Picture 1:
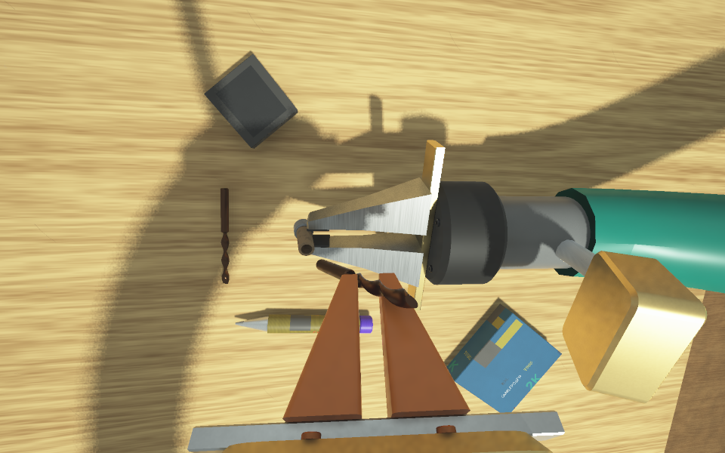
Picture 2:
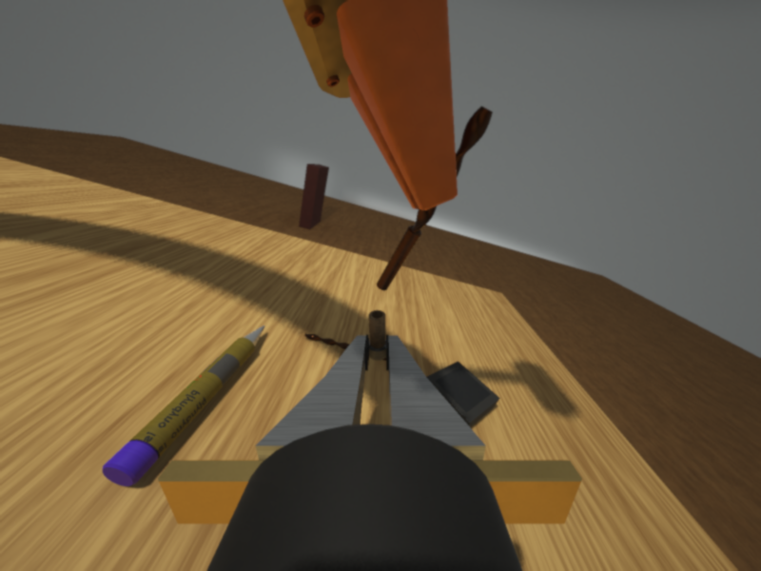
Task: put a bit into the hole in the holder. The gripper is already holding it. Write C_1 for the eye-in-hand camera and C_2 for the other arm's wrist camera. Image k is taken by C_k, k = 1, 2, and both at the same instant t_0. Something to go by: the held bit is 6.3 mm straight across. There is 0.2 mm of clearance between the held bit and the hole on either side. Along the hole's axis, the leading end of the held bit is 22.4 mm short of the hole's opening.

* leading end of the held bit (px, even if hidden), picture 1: [321, 264]
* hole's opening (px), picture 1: [306, 249]
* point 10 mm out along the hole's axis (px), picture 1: [308, 258]
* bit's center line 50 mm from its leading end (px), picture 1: [363, 282]
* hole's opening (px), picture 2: [377, 314]
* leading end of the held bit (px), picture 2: [381, 286]
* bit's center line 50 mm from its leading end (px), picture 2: [431, 202]
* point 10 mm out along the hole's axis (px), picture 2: [376, 300]
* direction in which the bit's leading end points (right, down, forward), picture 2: [-0.39, 0.66, 0.65]
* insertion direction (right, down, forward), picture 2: [0.00, 0.87, 0.49]
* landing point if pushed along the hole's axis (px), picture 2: [381, 321]
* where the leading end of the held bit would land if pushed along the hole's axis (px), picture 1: [316, 244]

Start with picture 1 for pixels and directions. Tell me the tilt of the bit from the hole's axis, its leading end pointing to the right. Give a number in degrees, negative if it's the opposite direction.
-17

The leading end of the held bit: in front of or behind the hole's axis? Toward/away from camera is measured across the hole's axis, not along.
in front

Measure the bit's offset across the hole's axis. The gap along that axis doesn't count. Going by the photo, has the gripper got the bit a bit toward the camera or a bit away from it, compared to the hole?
A bit toward the camera, 2.0 mm.

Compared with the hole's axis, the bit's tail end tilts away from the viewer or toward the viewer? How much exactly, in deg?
toward, 22°

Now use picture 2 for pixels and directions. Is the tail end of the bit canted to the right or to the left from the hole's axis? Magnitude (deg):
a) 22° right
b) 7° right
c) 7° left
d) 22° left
a

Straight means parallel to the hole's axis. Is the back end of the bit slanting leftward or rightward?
It slants rightward.
